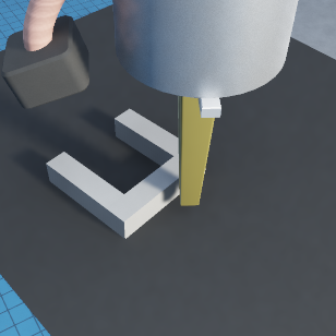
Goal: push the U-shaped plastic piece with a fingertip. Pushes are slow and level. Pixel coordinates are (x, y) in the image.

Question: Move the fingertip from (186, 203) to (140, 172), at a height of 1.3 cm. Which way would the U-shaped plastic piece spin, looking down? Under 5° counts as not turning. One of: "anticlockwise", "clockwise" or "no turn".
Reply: no turn

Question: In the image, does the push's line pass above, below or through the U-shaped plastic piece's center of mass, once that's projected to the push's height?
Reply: Through it

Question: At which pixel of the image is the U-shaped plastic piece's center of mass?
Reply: (135, 173)

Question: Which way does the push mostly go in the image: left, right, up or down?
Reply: left
